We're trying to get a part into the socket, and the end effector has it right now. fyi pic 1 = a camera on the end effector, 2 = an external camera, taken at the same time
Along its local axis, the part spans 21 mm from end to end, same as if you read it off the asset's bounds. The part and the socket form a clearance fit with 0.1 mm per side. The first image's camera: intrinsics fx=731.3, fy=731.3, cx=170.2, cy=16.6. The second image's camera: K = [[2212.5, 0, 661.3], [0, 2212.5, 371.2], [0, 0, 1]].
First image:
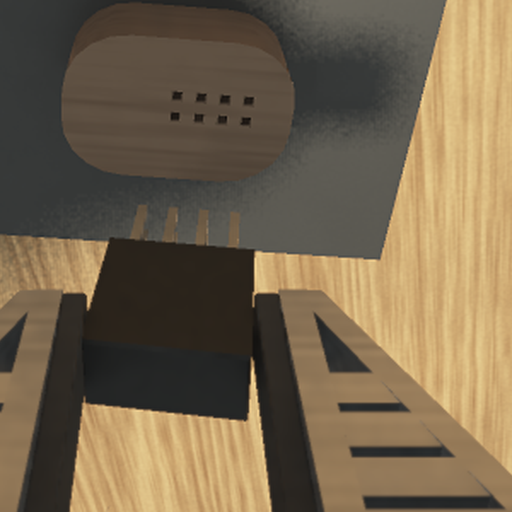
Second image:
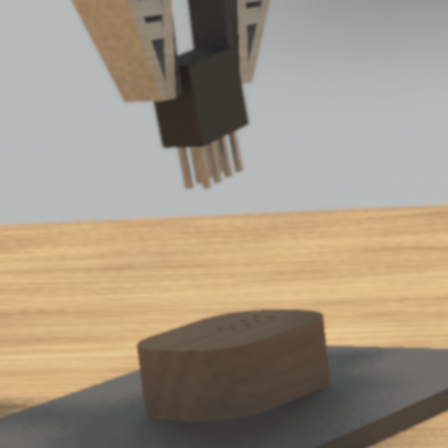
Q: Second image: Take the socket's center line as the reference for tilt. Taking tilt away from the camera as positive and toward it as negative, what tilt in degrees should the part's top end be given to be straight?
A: +5.9°

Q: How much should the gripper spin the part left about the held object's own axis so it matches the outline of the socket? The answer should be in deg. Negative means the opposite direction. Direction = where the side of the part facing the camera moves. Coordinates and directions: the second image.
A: 4.8

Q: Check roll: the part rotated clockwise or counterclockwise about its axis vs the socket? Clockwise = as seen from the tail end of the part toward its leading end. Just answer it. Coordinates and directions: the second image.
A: Counterclockwise

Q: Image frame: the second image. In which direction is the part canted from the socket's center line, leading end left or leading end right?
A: Right

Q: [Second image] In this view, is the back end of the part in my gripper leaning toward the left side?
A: Yes

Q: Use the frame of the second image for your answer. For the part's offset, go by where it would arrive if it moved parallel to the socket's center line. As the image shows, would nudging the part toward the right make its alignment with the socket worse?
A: No

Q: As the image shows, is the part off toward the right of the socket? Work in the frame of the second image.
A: No

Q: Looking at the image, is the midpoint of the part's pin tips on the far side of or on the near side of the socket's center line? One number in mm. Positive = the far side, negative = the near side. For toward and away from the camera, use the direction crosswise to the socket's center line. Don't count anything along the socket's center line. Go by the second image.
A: -3

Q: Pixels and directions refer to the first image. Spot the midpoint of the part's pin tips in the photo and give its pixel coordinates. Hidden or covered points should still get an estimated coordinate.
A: (188, 224)

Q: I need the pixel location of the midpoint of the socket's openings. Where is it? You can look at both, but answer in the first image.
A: (211, 109)

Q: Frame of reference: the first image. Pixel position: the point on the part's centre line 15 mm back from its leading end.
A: (173, 327)

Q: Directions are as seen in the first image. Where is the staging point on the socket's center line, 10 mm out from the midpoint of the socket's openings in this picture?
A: (215, 147)

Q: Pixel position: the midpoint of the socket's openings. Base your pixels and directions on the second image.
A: (245, 323)

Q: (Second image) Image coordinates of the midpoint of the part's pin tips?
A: (214, 179)

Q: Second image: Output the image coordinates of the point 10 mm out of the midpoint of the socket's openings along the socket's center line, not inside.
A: (238, 266)

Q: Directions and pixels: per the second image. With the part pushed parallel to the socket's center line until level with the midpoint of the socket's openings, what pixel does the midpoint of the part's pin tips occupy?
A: (232, 327)

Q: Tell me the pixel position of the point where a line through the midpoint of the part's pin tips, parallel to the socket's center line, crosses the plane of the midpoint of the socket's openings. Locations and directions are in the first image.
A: (184, 108)
